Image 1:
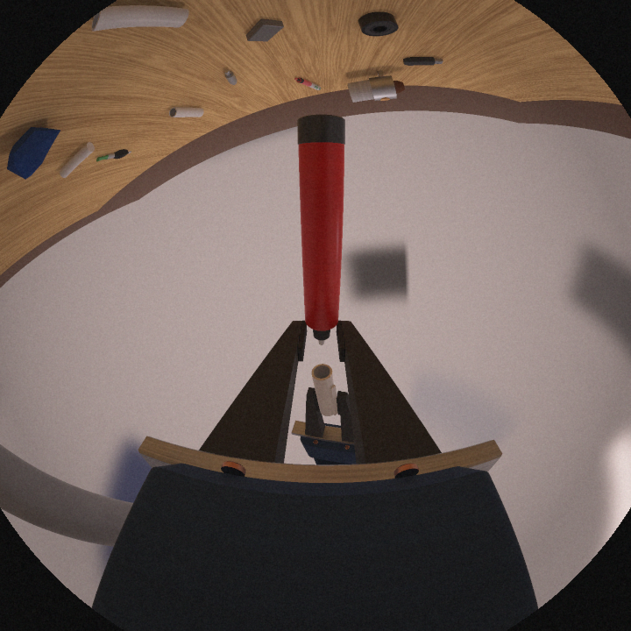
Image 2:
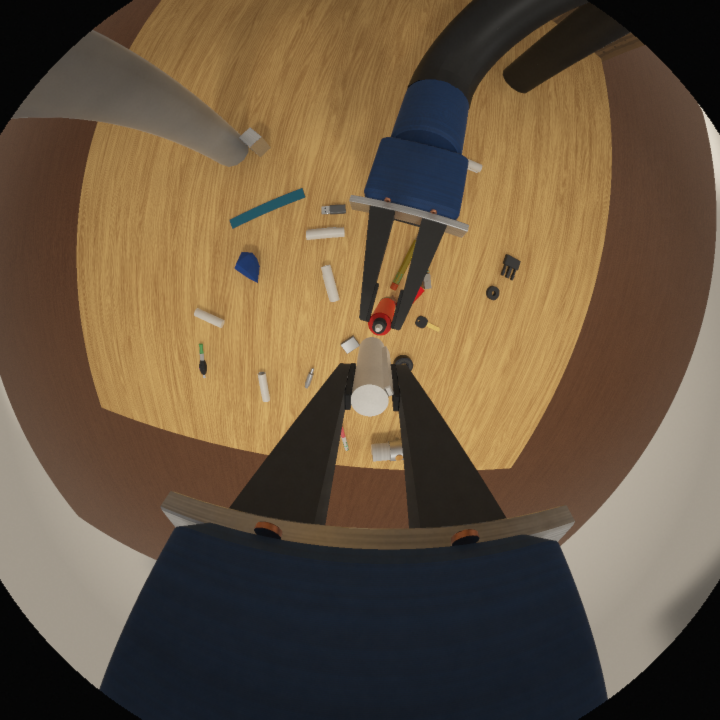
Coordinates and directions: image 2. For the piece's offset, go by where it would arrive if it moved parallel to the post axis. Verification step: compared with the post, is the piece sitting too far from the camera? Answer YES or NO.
YES
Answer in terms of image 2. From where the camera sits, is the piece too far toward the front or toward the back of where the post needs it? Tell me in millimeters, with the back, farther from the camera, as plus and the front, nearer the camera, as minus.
+3.4 mm
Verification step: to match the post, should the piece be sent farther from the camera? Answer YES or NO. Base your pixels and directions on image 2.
NO
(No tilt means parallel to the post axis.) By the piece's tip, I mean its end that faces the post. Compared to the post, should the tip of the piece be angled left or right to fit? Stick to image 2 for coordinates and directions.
Right.
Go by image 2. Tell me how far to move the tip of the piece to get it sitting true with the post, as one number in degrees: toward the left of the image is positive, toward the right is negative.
-6°
